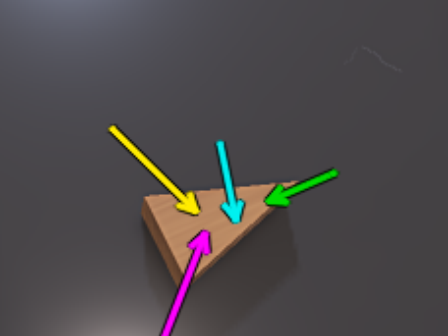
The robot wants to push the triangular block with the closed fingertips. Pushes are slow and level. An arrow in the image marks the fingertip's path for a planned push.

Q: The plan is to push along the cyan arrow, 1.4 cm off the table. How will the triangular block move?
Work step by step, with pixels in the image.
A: The push goes from (220, 143) to (235, 219).
In the image, it goes mostly down.
The center of mass is at (206, 227). Projected to the push's height, it's at (208, 222).
The push's line passes right of the center of mass.
Pushing down, right of the center of mass, turns it clockwise.
Answer: It slides, and turns clockwise by about 20° (seen from above).
